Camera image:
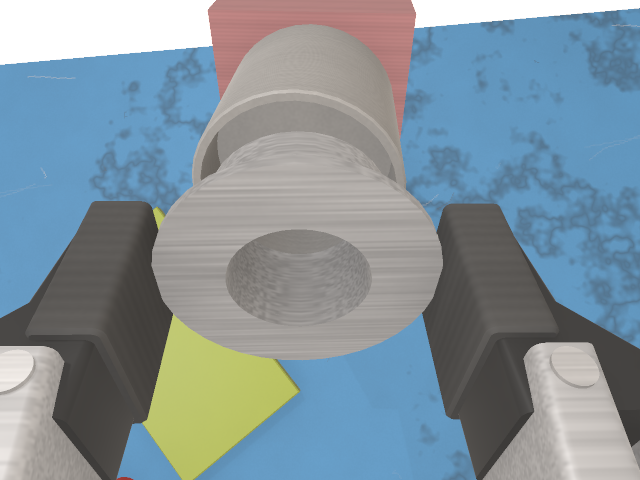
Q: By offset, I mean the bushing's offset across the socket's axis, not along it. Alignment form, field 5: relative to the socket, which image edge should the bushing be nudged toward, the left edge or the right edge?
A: Left edge
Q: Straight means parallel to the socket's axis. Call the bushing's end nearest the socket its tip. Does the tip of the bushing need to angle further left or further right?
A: Further right
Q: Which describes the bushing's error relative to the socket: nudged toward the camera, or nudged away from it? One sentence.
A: It's nudged toward the camera.
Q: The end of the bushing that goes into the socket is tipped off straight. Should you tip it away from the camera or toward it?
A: away
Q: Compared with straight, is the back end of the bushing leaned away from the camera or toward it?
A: Away from the camera
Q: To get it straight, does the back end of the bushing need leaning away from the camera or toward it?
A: Toward the camera
